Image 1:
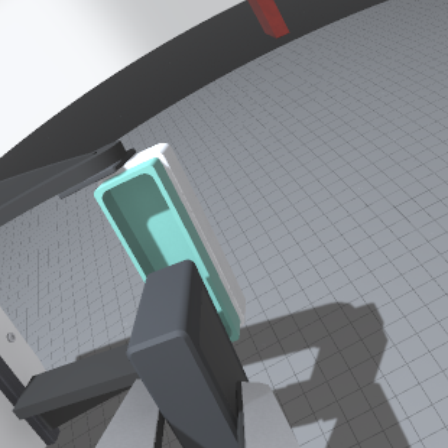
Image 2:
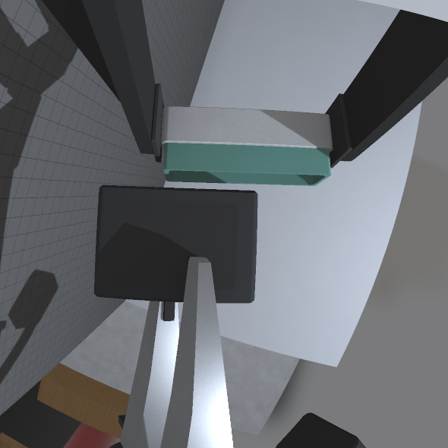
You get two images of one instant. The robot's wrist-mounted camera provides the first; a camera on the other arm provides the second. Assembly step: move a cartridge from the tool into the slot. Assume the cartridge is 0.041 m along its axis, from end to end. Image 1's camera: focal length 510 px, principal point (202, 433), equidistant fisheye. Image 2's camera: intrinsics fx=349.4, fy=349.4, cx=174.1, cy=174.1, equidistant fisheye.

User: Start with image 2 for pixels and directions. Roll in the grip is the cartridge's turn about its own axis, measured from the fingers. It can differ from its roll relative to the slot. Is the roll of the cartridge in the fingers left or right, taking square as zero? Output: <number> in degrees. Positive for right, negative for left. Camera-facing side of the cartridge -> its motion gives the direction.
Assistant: -24

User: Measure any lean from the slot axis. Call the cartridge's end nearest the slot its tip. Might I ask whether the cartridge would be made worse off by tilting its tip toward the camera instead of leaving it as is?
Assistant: Yes

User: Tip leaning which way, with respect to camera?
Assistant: Toward the camera.

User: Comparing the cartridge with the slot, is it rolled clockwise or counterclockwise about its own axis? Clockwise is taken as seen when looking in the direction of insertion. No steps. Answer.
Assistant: clockwise
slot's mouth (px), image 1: (170, 268)
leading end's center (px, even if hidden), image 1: (206, 344)
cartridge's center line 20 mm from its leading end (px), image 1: (205, 382)
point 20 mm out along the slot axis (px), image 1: (160, 300)
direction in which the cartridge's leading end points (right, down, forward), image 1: [0.02, -0.68, 0.74]
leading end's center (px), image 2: (178, 190)
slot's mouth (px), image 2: (246, 178)
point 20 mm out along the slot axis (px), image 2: (246, 230)
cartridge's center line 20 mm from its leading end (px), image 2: (176, 243)
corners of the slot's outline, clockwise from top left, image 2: (167, 170), (327, 175), (313, 185), (169, 180)
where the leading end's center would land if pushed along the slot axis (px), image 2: (179, 176)
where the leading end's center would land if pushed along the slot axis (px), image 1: (208, 334)

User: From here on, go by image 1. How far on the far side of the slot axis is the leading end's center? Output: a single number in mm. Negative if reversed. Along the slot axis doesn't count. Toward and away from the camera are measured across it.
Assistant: 20.6

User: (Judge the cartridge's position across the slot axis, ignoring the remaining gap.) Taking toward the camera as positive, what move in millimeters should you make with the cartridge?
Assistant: 20.6 mm
